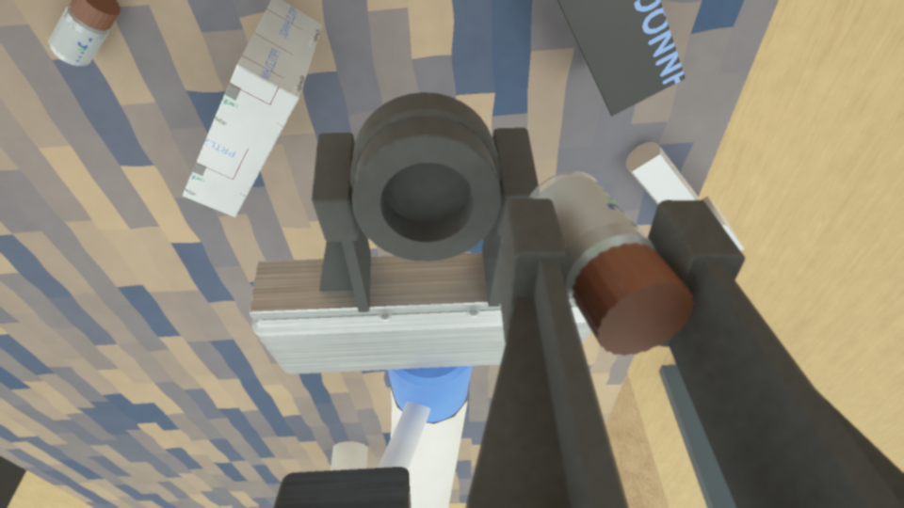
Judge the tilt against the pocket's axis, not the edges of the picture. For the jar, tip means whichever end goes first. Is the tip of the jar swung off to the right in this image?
No.

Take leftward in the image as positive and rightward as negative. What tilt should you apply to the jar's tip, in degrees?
-8°

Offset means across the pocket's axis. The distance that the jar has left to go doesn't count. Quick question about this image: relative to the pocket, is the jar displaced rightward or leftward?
It's displaced rightward.

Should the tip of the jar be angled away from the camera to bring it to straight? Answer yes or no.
yes

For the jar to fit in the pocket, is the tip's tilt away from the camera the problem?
No
